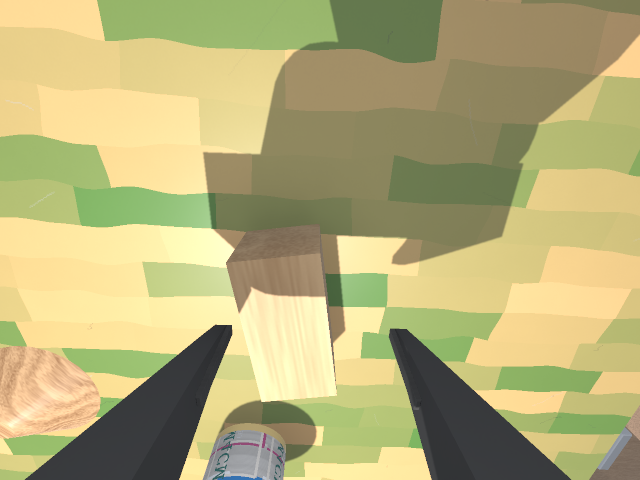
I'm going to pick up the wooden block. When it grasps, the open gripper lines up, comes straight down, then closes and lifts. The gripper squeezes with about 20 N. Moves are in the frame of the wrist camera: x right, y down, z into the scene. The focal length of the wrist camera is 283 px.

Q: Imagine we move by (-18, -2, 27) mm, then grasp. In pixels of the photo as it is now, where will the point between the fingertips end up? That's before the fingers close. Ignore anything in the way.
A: (277, 311)

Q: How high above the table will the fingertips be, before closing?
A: 16 mm

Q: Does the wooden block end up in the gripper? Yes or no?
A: Yes
